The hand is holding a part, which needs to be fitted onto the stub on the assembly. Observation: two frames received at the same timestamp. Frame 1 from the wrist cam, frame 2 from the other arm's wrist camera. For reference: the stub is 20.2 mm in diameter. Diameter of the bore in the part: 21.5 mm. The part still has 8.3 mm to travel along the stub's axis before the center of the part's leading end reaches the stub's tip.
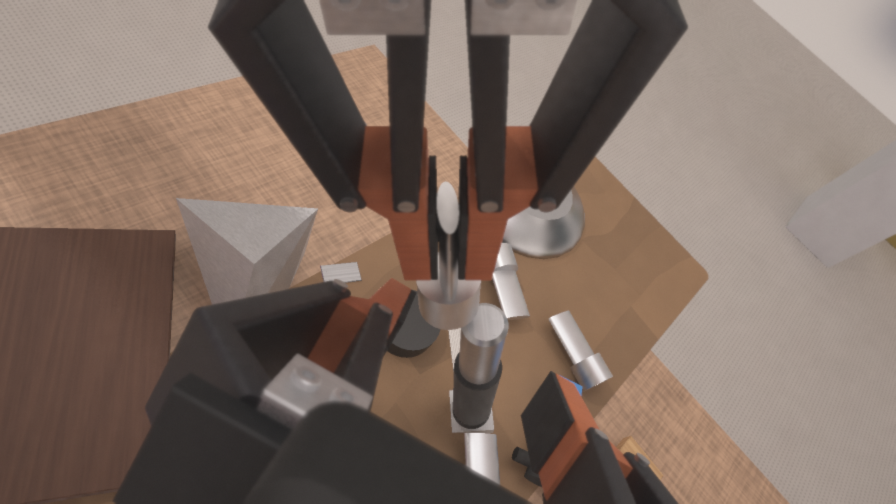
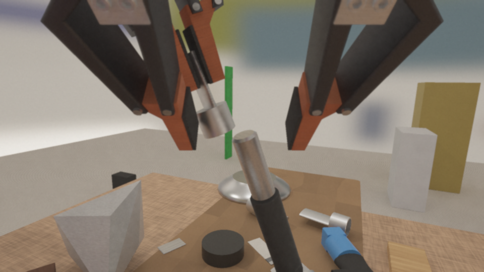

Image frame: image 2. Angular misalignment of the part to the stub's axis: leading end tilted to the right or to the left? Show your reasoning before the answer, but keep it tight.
Leading end at [220, 131]
50 mm back along its center line: [193, 67]
If it were straight, that would be at [195, 66]
The difference has a component of 2.7 px to the left
At about 1.45 px/mm, that's 2.7 / 1.45 = 1.9 mm
Its rear end leans asin(1.9 / 50) = 2° that way, so its leading end points to the right
Answer: Right
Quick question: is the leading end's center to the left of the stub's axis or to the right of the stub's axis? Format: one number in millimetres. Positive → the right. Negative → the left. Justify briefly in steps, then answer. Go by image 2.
Leading end at [220, 131], stub at [243, 134]
Gap along the axis ≈ 8.3 mm
Pushed straight on, it lands at [223, 141]
Its miss has a component of 21.2 px to the left
Scale that way ≈ 1.31 px/mm
Offset = 21.2 / 1.31 = 16.2 mm
Answer: -16.2
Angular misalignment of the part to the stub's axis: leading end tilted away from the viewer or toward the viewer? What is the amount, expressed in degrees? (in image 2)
Toward, 6°
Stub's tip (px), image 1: [485, 322]
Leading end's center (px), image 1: [448, 303]
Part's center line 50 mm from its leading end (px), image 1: [447, 225]
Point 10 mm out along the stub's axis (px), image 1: [486, 312]
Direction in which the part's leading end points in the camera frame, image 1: [0.01, 0.61, 0.79]
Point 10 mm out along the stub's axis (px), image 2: [239, 122]
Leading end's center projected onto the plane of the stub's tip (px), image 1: [448, 312]
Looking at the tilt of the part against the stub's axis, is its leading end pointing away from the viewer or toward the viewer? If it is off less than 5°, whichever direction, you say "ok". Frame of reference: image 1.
Toward
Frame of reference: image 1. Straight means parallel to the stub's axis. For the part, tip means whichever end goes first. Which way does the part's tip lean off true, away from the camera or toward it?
Toward
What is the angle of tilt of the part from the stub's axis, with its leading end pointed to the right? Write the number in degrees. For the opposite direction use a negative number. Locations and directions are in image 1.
1
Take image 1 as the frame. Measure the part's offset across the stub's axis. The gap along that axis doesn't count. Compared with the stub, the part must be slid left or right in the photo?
Right
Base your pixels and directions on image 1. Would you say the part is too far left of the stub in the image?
Yes
